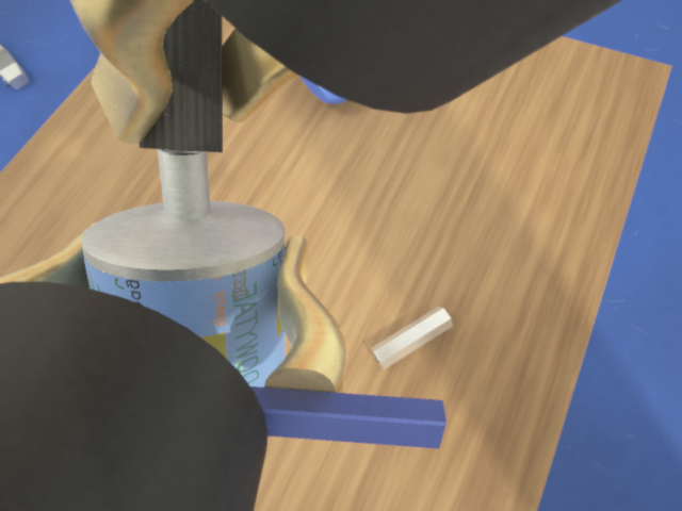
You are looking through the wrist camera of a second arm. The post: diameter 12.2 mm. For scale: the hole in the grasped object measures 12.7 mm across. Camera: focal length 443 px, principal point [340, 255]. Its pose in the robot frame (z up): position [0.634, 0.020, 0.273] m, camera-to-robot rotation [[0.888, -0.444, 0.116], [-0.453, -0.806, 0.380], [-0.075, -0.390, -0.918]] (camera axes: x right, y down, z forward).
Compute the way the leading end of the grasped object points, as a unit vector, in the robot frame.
[-0.46, -0.69, -0.57]

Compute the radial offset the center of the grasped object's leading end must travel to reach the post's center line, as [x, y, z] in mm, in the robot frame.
[-0.1, 9.9, -7.7]

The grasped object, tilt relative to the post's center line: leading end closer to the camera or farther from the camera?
closer

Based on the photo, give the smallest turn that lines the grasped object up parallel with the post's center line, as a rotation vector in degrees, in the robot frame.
[10, -6, -1]

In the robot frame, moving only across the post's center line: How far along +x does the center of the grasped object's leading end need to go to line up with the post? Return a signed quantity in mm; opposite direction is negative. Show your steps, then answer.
Move right ≈ 0.1 mm, along [0.91, -0.24, -0.33]
Move farther from the camera ≈ 12.6 mm, along [-0.01, 0.79, -0.61]
x: 0.1 × 0.91 + 12.6 × -0.01 = 0.0 mm
Answer: 0.0

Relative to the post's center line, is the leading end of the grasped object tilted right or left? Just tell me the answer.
left

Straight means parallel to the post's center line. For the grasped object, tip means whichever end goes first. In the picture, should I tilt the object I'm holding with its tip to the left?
No

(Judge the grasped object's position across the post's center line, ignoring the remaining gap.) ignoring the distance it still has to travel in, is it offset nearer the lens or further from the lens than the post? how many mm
nearer the lens, 12.6 mm
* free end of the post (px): [182, 149]
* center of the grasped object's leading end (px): [182, 150]
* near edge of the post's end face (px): [182, 154]
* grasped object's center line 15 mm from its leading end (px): [180, 83]
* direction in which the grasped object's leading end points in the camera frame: [-0.05, 0.98, 0.21]
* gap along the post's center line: 2.2 mm
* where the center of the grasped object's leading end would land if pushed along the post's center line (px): [182, 159]
